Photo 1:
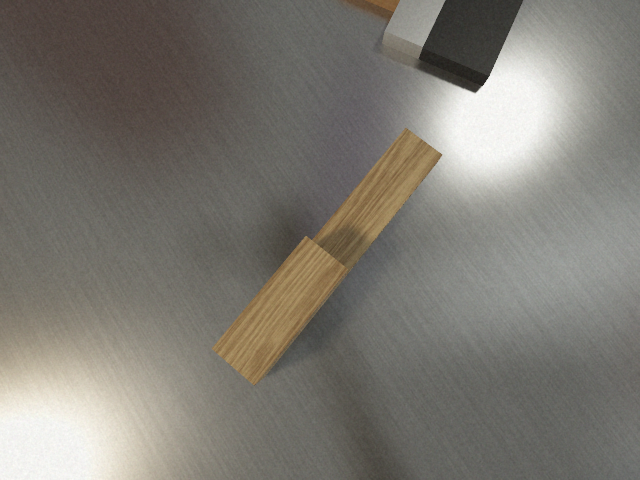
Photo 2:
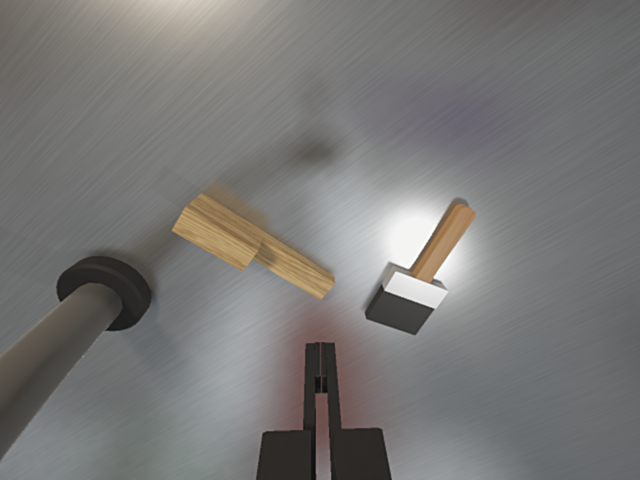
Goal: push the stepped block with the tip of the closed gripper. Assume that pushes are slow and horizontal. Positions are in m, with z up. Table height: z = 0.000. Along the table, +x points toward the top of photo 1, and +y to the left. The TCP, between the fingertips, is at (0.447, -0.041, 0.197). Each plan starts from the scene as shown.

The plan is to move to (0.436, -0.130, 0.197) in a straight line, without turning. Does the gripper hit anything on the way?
No.

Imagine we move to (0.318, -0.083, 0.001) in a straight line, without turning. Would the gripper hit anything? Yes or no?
Yes

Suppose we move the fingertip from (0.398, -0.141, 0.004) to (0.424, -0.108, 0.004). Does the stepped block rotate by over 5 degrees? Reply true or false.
true

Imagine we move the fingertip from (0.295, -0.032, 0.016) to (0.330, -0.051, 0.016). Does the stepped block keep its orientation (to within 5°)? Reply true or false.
true

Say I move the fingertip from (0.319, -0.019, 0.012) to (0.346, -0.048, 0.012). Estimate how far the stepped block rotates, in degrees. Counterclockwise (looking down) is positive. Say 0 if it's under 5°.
0

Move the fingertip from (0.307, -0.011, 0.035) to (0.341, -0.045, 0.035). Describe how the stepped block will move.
It slides along with almost no turn.

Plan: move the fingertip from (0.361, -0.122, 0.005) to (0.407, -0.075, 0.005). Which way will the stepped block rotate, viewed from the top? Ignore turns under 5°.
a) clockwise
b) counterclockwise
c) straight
b

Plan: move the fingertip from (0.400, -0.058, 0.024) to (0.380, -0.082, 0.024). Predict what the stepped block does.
It slides, and turns clockwise by about 20° (seen from above).

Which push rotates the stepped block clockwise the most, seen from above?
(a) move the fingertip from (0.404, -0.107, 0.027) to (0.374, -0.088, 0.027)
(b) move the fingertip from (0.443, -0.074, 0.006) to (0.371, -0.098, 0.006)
(b)

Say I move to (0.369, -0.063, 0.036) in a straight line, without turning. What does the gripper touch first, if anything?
The stepped block
